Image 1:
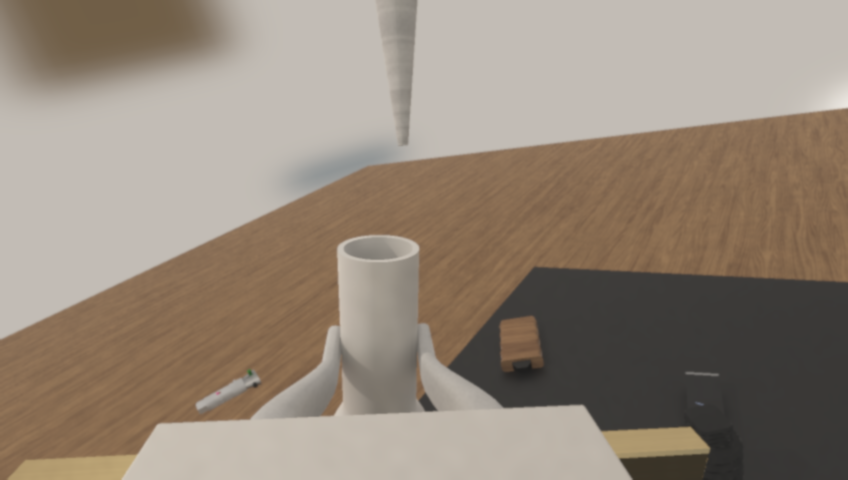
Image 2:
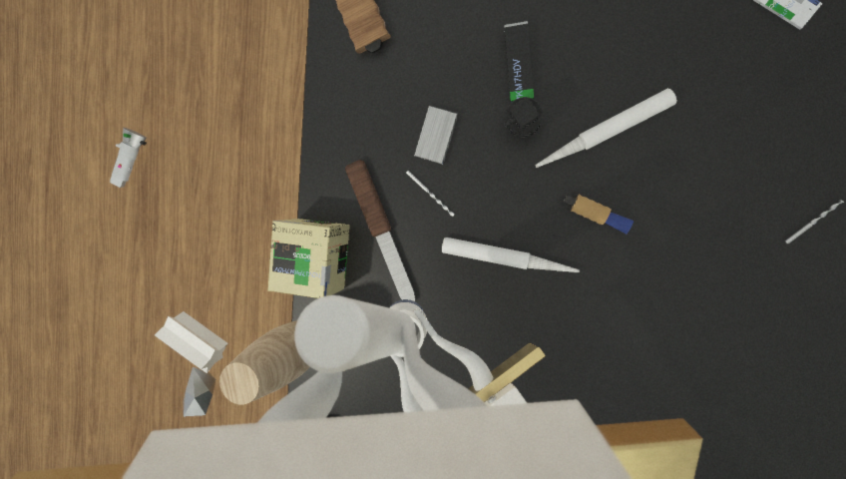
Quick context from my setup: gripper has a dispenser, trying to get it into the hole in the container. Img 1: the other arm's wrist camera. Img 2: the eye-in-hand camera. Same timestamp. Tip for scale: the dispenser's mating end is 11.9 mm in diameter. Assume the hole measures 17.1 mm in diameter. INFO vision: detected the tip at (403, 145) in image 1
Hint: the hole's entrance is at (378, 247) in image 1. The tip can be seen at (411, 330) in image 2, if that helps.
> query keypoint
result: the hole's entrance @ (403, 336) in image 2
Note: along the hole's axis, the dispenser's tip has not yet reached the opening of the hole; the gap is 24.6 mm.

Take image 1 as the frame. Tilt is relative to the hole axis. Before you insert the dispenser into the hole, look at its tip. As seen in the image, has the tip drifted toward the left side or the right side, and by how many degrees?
The right side, 2.9 degrees
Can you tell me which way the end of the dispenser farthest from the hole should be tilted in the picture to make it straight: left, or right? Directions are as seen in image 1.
Right
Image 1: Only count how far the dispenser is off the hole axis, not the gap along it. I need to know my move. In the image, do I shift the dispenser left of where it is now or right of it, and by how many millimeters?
Left of it, 6 mm
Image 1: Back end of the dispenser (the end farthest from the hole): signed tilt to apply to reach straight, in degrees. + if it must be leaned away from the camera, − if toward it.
-8.7°
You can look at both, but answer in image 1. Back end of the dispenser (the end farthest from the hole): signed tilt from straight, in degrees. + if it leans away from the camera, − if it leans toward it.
8.7°
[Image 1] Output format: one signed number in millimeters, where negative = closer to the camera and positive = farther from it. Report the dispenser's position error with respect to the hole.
2
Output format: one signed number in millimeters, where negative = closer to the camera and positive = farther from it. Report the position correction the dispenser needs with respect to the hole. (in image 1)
-2
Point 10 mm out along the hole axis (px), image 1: (378, 208)
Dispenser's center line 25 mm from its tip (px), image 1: (397, 32)
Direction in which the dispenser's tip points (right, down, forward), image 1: [0.04, 0.98, 0.17]
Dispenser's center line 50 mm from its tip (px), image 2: (392, 331)
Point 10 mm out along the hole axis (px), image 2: (403, 338)
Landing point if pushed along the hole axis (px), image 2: (411, 325)
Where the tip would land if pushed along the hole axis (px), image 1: (402, 244)
